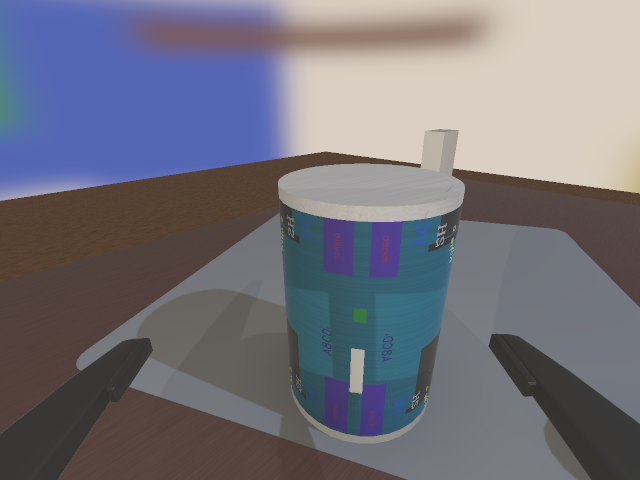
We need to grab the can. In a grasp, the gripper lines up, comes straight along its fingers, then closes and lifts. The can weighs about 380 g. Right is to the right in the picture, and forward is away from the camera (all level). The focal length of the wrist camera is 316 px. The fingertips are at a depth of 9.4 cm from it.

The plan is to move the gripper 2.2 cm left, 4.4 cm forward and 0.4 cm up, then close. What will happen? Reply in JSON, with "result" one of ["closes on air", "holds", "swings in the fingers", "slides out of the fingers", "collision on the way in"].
{"result": "collision on the way in"}

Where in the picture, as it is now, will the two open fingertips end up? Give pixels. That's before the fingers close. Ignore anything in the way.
[149, 263] and [387, 260]

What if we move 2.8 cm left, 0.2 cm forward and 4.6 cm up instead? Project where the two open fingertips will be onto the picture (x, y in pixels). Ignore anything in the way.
[2, 191] and [409, 186]

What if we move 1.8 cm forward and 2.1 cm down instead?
[188, 352] and [454, 349]

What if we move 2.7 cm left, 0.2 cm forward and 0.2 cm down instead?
[70, 343] and [397, 338]
